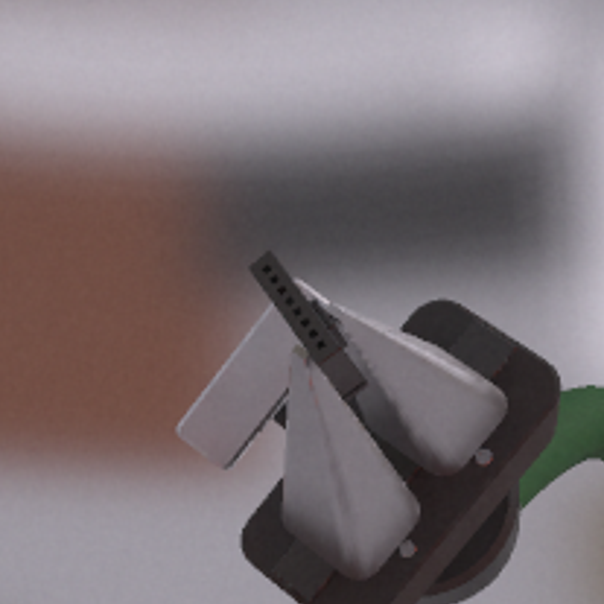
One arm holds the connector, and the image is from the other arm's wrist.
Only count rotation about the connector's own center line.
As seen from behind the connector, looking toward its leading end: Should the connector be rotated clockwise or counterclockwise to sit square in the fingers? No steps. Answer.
Clockwise

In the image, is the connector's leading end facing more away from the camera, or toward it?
Toward

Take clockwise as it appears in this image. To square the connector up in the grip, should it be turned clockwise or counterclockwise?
Counterclockwise

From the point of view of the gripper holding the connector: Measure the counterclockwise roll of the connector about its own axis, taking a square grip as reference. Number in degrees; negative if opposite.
+17.4

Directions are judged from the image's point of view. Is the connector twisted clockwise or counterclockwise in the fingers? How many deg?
Clockwise, 17.4 degrees
